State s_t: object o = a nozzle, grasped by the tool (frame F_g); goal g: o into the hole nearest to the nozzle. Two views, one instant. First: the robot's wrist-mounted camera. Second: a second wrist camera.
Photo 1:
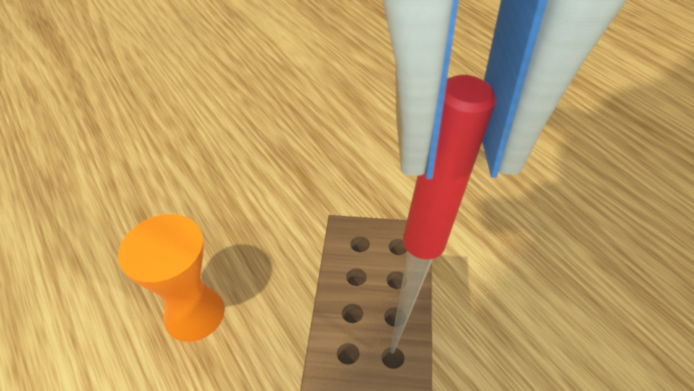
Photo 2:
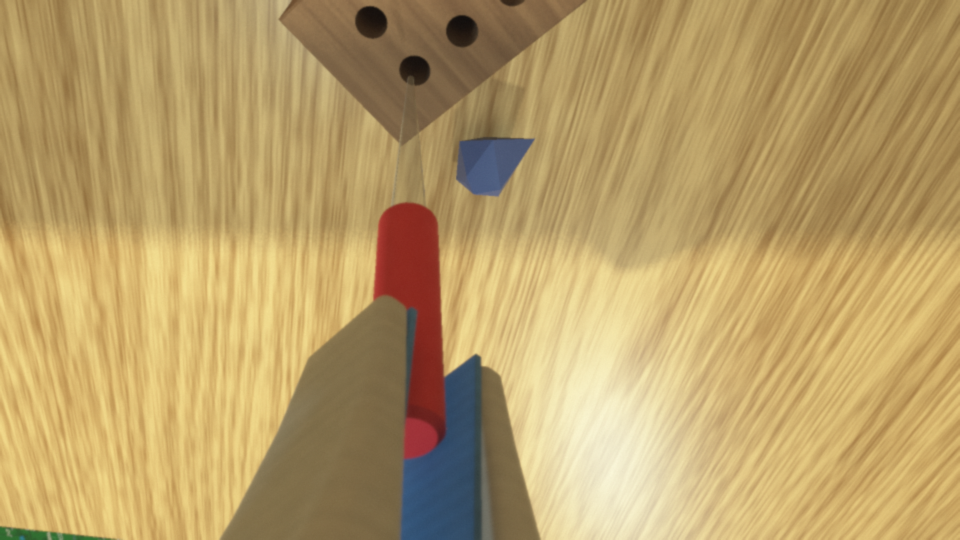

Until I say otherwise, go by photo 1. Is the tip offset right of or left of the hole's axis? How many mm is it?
0 mm
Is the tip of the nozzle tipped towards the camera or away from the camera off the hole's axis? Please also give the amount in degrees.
Towards, 1°
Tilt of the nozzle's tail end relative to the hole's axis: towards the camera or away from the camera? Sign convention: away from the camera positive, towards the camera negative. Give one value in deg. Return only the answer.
+1
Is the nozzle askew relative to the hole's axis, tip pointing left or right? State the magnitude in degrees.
Left, 5°
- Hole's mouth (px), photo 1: (392, 357)
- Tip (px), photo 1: (392, 351)
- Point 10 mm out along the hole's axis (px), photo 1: (394, 343)
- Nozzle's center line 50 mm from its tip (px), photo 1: (420, 252)
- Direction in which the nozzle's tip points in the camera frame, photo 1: [-0.06, 0.66, 0.75]
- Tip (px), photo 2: (410, 78)
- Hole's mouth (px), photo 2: (414, 70)
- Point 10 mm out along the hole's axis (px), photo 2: (411, 88)
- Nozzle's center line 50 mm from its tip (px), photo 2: (408, 212)
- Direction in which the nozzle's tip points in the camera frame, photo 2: [-0.07, -0.63, 0.77]
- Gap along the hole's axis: 5 mm
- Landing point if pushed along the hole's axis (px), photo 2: (412, 69)
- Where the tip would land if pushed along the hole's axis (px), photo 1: (391, 358)
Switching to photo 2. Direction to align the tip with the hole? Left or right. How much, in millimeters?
Right, 1 mm
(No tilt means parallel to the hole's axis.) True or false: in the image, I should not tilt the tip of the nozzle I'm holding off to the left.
True
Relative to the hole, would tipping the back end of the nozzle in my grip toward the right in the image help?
No
